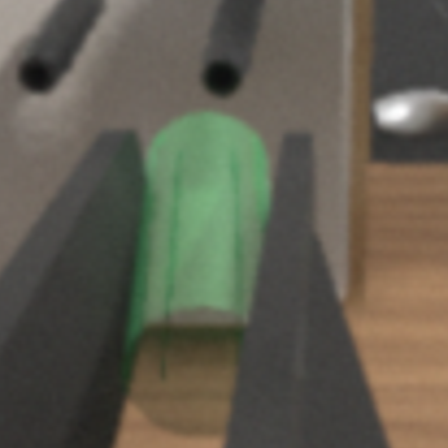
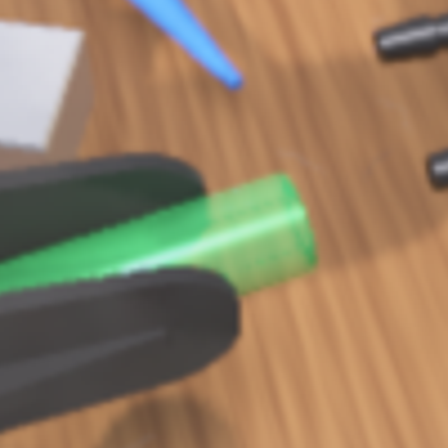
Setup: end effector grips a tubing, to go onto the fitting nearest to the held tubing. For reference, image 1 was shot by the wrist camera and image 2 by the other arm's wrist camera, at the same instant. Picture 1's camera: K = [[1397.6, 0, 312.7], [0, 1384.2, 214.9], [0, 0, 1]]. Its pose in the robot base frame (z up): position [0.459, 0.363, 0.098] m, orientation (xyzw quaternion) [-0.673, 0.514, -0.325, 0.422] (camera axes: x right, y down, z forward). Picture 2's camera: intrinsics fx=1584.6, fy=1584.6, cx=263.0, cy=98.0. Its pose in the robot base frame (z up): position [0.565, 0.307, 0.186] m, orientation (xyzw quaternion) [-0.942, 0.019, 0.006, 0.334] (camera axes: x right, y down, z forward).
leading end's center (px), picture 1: (207, 166)
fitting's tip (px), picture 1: (221, 78)
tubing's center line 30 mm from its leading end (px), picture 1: (203, 342)
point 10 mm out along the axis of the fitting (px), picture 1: (211, 115)
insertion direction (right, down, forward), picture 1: [0.03, -0.43, 0.90]
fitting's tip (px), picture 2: (430, 173)
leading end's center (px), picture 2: (299, 221)
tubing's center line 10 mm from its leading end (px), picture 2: (210, 251)
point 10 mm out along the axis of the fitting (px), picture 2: (339, 195)
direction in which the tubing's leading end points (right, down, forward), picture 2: [0.94, -0.30, 0.18]
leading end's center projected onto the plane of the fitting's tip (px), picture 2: (428, 191)
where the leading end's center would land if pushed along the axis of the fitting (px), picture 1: (221, 109)
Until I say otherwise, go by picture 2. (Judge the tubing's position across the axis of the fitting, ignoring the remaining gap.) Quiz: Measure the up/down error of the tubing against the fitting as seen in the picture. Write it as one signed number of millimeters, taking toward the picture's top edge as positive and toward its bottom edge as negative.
-1.7 mm
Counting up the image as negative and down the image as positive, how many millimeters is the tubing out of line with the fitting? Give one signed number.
+1.7 mm
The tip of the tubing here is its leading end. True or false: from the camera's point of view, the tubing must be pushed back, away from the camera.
False
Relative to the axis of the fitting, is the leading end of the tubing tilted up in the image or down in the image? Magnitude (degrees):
up, 5.1 deg
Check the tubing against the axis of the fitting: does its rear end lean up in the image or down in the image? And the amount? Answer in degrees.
down, 5.1 deg
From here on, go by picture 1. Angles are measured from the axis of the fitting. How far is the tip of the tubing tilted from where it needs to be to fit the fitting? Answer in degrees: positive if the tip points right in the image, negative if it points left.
-5.4°
